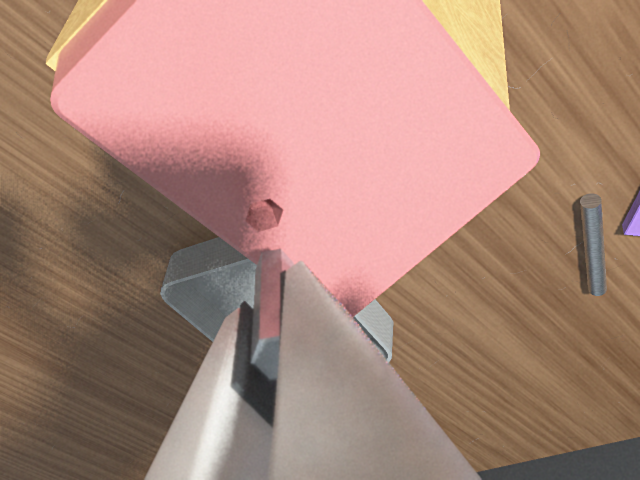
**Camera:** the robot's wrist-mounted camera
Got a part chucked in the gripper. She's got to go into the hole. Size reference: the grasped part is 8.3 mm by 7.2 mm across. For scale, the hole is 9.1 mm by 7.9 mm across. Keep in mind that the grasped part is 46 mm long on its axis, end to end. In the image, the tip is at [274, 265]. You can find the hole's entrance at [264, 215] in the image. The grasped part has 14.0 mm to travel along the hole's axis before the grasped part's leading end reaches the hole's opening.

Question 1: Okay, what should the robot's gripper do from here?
Swing the part's tail end 4.6° to the right and 19.4° away from the viewer, pivoting on its tip. Roll it 4.0° anticlockwise, as seen from its tail end. Move the part 1.1 mm to the right and 3.7 mm toward the viewer. Then guide it straight in.
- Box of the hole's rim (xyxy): [245, 199, 283, 231]
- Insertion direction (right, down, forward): [-0.22, -0.55, 0.80]
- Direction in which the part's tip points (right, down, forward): [-0.07, -0.28, 0.96]
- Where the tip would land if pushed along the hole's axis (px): [263, 229]
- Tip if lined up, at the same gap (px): [275, 250]
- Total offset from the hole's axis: 3.9 mm
